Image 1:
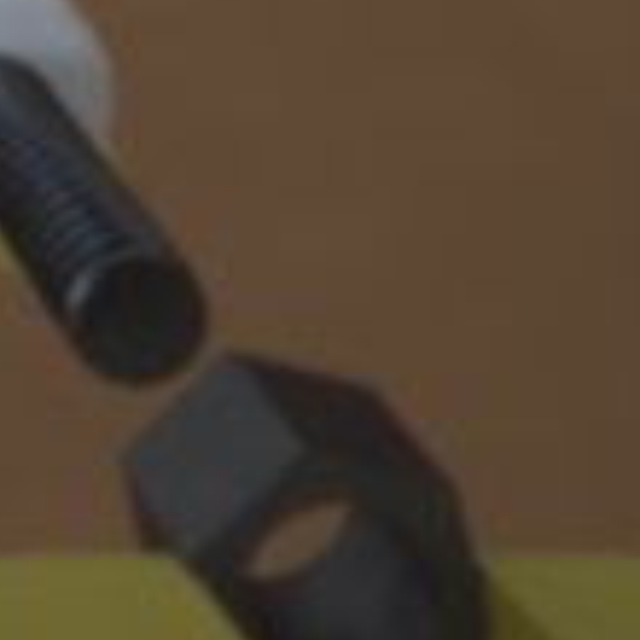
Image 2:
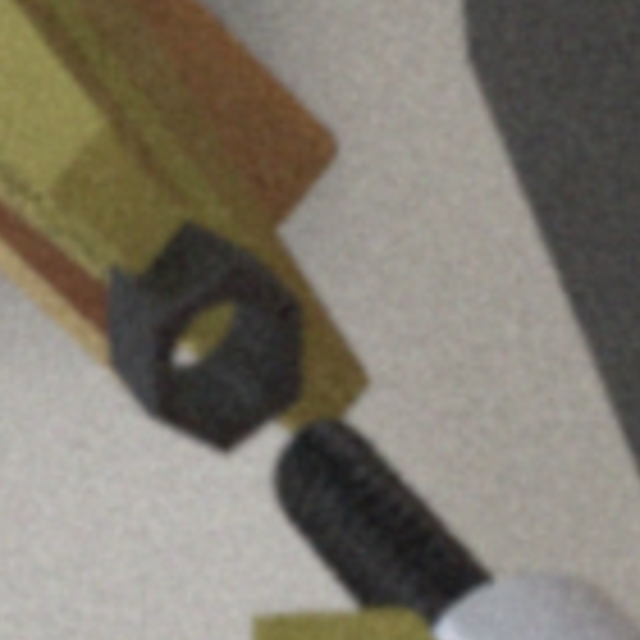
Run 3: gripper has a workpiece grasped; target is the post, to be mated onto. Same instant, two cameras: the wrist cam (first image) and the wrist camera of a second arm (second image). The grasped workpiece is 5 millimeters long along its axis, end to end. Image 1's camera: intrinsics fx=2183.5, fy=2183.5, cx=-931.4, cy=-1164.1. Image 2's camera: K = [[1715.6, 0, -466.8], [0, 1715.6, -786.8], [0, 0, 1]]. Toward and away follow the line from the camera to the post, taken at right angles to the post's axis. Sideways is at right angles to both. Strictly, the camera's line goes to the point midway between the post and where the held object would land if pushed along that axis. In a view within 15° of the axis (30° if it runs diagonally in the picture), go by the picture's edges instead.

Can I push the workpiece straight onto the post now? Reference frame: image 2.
Yes. It's lined up and straight, so guide it straight on.
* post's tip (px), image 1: (141, 321)
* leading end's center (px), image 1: (258, 485)
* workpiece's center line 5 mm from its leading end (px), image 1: (340, 599)
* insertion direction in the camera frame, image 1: [-0.01, -0.02, 1.00]
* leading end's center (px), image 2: (229, 363)
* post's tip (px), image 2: (320, 471)
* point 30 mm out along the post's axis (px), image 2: (52, 158)
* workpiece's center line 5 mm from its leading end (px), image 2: (182, 308)
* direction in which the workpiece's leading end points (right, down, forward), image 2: [0.16, 0.00, -0.99]
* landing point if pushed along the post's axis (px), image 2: (321, 470)
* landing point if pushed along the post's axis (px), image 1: (141, 322)
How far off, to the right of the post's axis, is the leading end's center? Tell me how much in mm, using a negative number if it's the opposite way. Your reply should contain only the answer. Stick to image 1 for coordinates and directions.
0.0
